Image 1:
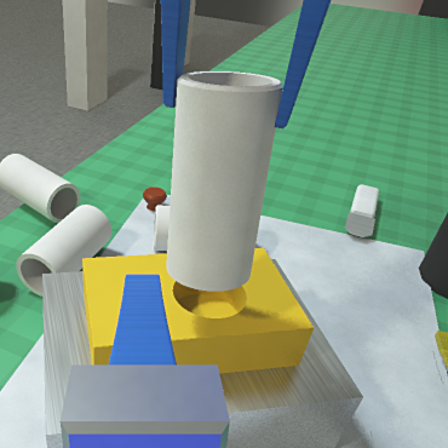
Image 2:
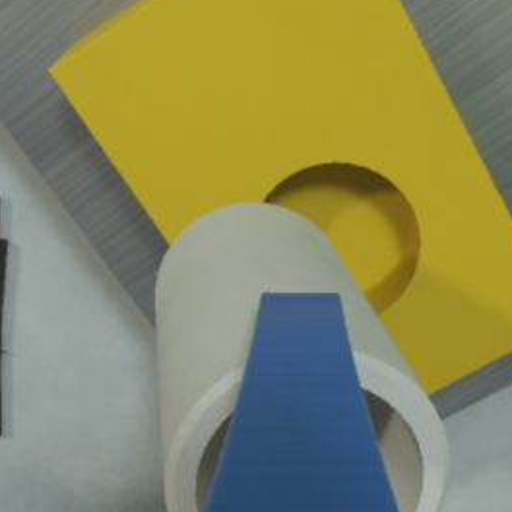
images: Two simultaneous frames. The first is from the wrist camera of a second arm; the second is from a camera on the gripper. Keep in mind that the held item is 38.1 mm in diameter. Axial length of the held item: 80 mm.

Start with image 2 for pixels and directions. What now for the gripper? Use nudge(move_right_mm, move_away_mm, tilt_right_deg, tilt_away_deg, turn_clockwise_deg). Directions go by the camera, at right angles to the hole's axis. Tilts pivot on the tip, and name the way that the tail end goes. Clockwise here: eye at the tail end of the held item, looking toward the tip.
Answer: nudge(18.1, 1.2, -7, 4, 0)
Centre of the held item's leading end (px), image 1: [208, 268]
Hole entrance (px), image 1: [209, 292]
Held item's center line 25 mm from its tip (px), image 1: [214, 217]
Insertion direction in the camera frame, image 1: [-0.06, 0.76, 0.64]
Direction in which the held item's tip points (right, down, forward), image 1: [-0.03, 0.84, 0.54]
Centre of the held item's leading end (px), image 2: [251, 297]
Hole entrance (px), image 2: [334, 248]
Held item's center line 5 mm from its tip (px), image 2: [254, 305]
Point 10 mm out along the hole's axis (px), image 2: [337, 264]
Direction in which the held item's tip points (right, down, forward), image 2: [-0.14, -0.43, 0.89]
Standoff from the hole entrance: 2.86 cm
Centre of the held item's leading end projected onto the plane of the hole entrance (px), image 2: [253, 248]
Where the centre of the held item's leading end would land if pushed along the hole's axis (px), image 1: [200, 314]
